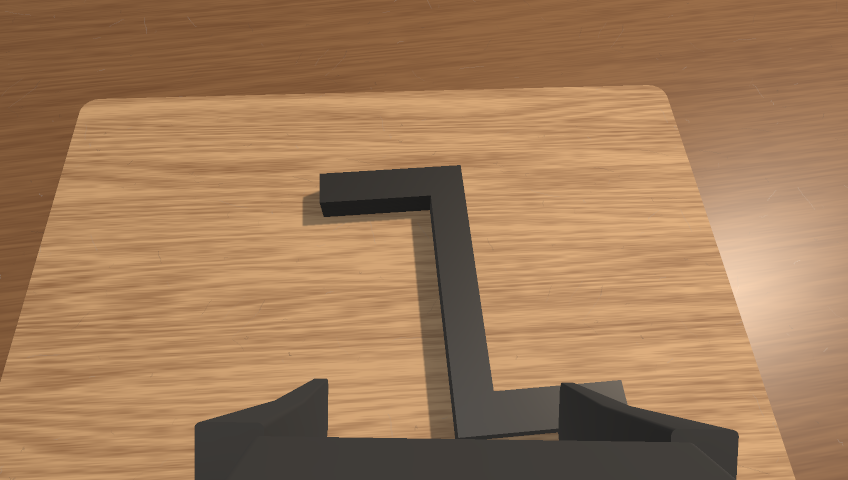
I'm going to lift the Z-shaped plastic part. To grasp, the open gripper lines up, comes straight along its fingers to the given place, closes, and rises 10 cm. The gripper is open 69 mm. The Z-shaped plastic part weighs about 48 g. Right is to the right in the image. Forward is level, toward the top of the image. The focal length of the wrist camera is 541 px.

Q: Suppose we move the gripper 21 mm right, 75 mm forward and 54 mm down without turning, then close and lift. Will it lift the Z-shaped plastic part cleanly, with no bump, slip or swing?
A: Yes.

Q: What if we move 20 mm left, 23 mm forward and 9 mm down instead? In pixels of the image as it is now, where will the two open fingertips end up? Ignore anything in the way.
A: (277, 340) and (485, 343)

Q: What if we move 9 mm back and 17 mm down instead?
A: (332, 444) and (548, 447)

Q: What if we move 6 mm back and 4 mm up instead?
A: (324, 426) and (564, 430)

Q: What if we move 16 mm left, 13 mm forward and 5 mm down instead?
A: (282, 365) and (500, 369)

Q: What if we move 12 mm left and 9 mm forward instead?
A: (290, 376) and (516, 380)

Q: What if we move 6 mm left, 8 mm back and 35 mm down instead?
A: (323, 450) and (521, 453)
